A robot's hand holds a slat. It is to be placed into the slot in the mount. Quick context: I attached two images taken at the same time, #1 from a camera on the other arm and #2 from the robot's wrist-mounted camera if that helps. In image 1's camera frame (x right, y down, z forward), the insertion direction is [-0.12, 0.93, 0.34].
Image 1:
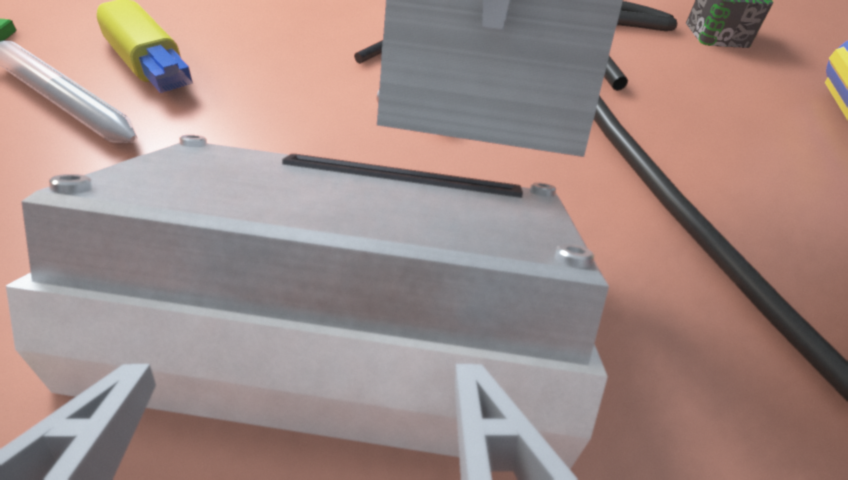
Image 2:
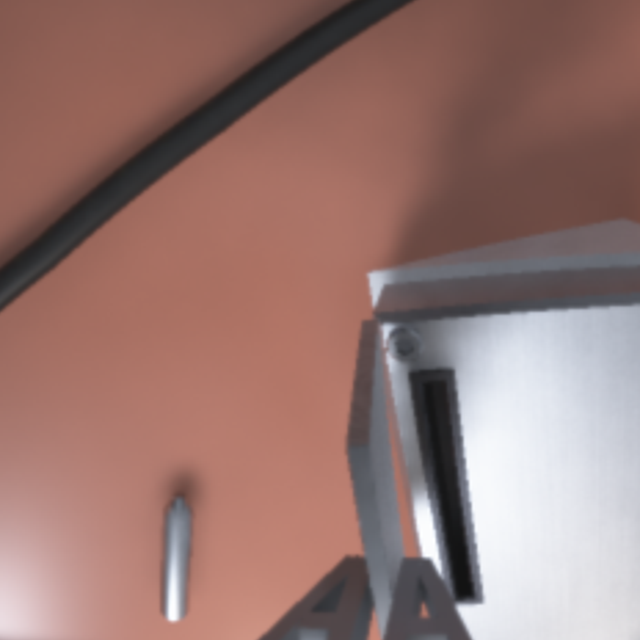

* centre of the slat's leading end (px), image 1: (478, 140)
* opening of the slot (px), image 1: (403, 172)
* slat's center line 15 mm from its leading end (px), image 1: (487, 82)
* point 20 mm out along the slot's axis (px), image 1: (412, 92)
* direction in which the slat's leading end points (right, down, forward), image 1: [-0.11, 0.89, 0.44]
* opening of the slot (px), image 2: (449, 504)
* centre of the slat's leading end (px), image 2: (385, 461)
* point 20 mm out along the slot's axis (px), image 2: (447, 572)
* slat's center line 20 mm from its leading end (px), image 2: (385, 532)
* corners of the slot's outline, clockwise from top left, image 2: (422, 384), (442, 383), (473, 598), (456, 599)
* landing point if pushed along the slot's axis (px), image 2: (391, 434)
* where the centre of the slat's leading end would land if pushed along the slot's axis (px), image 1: (473, 174)

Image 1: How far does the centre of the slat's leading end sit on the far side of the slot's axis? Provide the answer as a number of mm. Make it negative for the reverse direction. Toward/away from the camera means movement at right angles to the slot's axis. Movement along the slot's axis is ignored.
8.8

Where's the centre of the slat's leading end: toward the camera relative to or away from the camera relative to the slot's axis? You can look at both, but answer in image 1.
away

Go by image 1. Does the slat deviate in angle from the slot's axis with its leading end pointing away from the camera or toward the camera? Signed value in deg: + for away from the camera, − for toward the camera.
6

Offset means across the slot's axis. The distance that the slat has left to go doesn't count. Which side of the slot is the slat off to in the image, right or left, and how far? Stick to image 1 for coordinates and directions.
Right, 18.2 mm

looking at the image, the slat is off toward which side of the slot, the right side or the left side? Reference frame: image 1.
the right side

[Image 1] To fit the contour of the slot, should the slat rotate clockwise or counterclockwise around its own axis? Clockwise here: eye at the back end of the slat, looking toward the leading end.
counterclockwise
